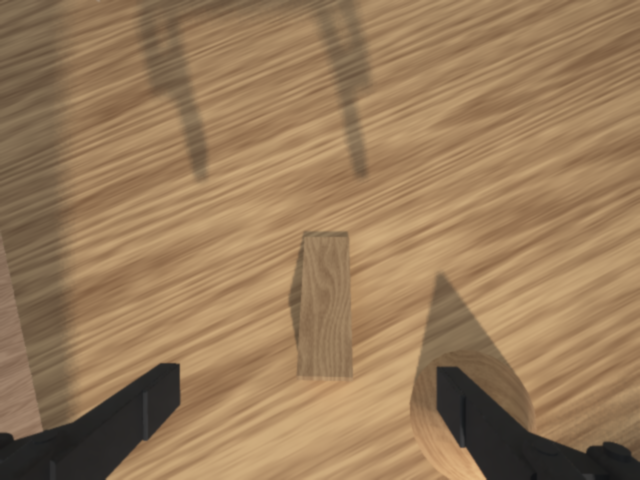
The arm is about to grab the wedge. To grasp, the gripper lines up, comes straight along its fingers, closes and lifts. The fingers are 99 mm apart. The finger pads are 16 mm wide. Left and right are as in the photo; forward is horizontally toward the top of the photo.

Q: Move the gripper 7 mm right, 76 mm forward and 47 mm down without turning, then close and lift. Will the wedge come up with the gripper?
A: No

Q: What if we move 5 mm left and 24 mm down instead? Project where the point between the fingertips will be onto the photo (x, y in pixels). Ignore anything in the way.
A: [300, 374]

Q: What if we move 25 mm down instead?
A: [310, 374]

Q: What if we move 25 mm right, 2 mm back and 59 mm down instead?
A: [359, 369]

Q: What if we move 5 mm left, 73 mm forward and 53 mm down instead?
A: [306, 238]

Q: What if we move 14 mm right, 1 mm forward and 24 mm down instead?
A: [341, 373]

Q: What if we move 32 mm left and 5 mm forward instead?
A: [226, 371]

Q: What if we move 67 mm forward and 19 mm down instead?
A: [310, 231]
